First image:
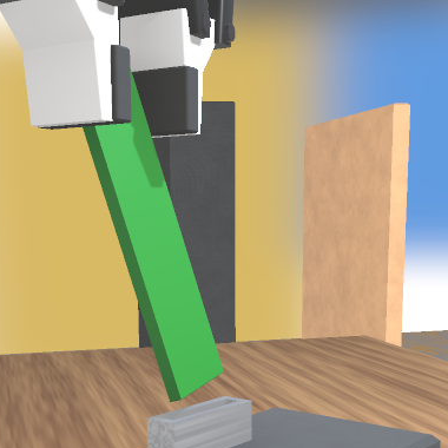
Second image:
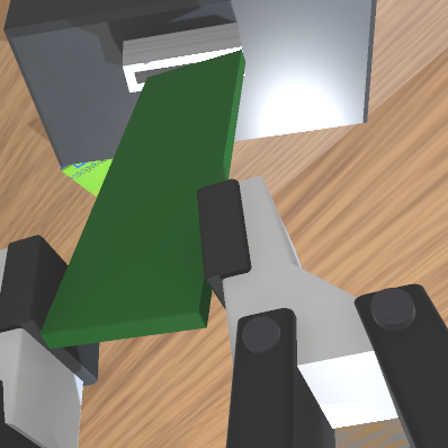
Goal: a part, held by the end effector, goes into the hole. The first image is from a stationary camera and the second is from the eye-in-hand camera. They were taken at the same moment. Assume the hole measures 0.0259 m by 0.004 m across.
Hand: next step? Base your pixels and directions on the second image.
Tilt the part's back end 10° right and 14° away from the camera, pivoting on its leading end. Twist it 13° clockwise, as seen from its back end. Shift the part 3 mm left and 4 mm away from the camera. Then slide it straight in.
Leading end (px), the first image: (198,386)
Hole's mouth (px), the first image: (201,409)
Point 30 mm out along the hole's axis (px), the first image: (200,292)
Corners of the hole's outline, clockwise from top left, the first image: (161,417), (226,398), (238,400), (173,420)
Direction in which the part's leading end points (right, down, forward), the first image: [0.30, 0.94, 0.13]
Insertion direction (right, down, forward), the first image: [0.02, 0.98, 0.19]
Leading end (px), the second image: (195,69)
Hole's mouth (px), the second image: (184,70)
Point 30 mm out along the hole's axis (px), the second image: (190,151)
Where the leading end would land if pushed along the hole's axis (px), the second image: (194,57)
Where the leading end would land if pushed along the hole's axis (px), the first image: (198,404)
